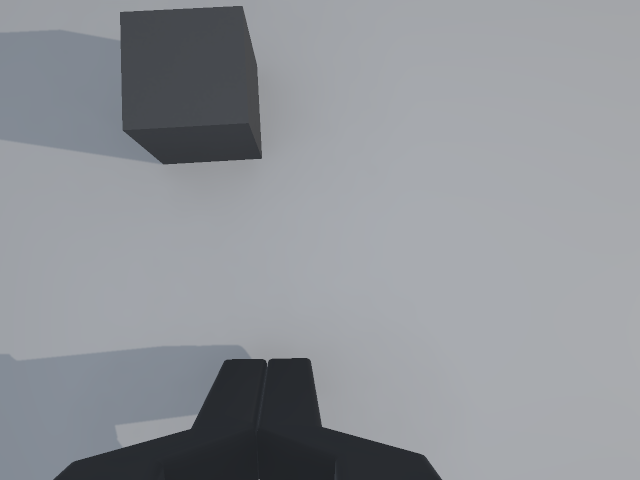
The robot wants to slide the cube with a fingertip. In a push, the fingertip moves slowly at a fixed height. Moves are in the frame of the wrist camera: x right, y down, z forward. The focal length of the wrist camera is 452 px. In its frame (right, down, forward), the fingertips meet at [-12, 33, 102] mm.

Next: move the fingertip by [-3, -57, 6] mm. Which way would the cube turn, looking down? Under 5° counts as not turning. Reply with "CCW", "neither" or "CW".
CCW
